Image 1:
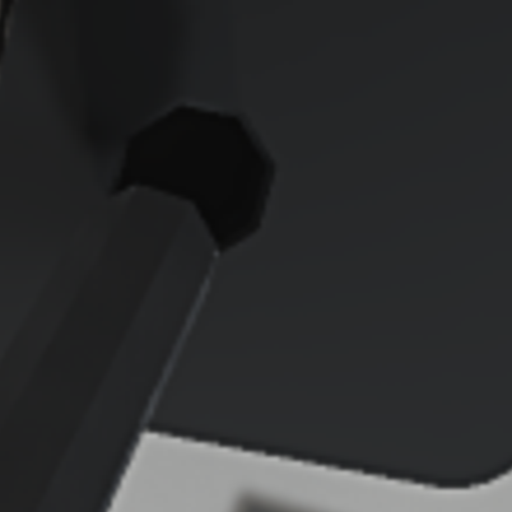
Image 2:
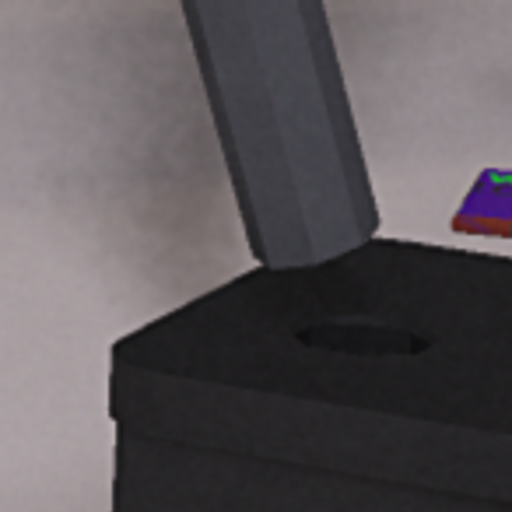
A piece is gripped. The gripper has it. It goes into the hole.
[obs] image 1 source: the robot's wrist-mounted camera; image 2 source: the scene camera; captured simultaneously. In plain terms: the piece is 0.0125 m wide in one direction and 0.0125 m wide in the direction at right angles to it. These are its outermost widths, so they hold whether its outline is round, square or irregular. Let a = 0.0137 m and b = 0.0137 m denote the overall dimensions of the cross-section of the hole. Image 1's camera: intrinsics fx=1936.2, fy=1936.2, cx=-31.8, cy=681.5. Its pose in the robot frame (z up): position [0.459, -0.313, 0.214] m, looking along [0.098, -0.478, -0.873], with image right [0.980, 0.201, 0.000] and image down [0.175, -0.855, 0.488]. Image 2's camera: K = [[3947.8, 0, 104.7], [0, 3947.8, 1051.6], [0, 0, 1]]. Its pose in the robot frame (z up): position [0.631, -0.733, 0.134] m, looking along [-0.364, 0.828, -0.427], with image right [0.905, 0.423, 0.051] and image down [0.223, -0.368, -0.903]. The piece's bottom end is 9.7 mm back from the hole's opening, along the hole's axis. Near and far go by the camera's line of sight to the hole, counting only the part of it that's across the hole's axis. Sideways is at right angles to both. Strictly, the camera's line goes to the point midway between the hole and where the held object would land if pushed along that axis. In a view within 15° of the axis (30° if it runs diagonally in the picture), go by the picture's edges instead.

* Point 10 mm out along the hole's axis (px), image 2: [370, 238]
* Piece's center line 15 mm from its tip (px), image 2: [280, 106]

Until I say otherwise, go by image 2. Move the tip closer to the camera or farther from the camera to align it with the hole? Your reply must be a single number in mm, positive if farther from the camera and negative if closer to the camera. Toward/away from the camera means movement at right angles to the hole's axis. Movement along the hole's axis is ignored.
2.9

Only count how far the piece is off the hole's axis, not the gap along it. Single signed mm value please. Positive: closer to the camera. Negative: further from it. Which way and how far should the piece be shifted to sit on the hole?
-2.9

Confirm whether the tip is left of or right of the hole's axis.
Left

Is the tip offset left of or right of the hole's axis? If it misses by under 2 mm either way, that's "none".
Left
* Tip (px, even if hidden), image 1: [149, 250]
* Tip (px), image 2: [317, 245]
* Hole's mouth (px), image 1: [191, 183]

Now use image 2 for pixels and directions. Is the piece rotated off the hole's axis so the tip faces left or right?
Right

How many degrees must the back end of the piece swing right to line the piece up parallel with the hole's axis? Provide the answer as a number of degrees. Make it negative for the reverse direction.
18.6
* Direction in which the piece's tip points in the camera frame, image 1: [0.30, -0.60, 0.74]
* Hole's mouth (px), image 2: [362, 334]
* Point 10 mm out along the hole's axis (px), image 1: [202, 211]
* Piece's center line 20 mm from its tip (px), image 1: [95, 353]
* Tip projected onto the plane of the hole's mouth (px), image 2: [310, 338]

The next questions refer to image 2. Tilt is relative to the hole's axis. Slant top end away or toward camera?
away

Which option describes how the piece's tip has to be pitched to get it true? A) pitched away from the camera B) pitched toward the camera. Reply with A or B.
B
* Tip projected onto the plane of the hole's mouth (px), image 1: [141, 221]
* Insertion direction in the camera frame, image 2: [-0.05, 0.90, 0.43]
